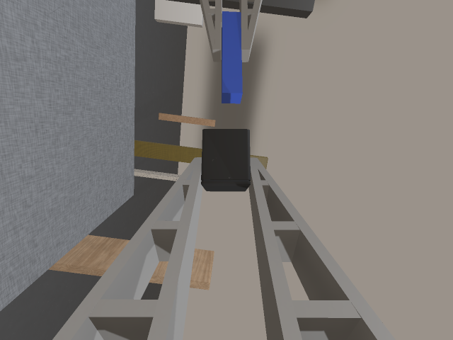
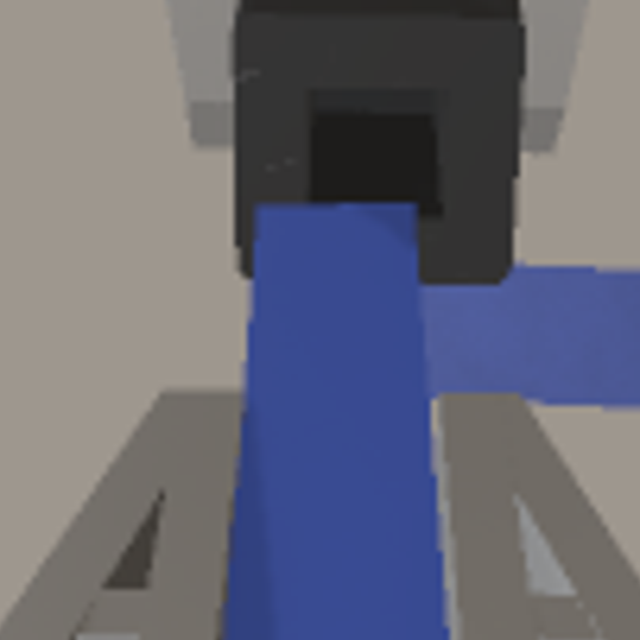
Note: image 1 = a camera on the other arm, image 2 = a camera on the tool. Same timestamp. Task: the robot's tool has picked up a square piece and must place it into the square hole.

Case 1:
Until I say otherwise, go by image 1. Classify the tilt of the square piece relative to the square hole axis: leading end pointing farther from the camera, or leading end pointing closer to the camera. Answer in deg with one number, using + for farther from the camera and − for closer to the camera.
0.0
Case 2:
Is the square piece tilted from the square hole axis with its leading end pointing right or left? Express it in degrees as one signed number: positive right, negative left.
+0.6
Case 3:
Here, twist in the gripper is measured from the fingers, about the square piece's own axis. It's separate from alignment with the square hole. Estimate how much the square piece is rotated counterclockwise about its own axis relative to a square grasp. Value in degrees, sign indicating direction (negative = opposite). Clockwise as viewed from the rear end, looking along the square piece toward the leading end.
+2.9
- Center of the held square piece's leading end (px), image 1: [231, 98]
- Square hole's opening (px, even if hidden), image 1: [226, 137]
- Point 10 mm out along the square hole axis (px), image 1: [226, 118]
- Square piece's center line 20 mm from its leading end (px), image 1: [231, 64]
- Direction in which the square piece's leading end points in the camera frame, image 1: [0.00, 0.98, -0.21]
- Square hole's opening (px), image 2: [376, 155]
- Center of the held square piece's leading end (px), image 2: [338, 274]
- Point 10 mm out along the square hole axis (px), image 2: [378, 210]
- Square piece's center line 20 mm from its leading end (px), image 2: [339, 428]
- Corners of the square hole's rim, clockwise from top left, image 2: [307, 87], [449, 90], [443, 220], [307, 217]
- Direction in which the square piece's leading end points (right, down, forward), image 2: [-0.02, -0.54, 0.84]
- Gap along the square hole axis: 21.0 mm
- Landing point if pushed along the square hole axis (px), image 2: [340, 150]
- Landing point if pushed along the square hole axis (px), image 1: [231, 137]
